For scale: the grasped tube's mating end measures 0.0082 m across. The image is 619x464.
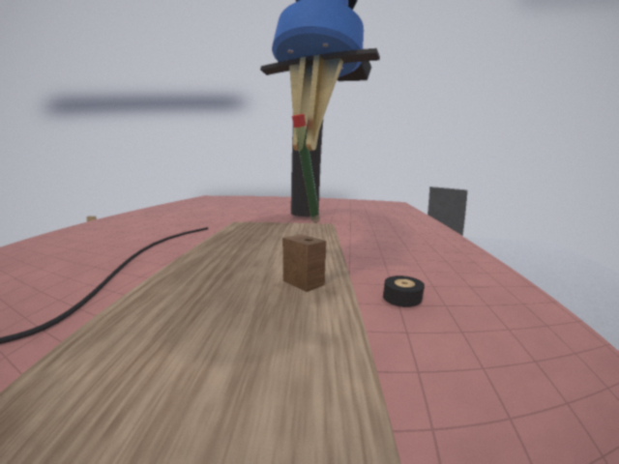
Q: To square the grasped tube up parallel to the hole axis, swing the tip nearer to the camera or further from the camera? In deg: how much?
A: nearer, 19 deg
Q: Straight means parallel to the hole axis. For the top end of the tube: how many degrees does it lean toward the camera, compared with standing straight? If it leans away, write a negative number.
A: +19°
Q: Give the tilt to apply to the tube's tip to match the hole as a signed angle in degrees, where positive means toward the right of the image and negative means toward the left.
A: -10°
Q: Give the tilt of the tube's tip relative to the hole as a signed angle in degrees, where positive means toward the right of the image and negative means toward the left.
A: +10°
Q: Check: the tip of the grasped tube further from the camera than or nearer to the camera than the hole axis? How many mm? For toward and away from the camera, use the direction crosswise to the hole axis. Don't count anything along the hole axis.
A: Can't tell exactly from this view: probably between 10.0 mm nearer and 7.0 mm further. I'd look again from closer, or from another side.
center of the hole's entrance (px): (309, 239)
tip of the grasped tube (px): (316, 222)
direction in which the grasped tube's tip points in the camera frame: [0.16, 0.85, 0.51]
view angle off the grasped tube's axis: 61 deg
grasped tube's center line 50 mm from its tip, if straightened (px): (317, 168)
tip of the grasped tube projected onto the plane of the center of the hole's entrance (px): (315, 241)
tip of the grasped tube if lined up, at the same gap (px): (309, 220)
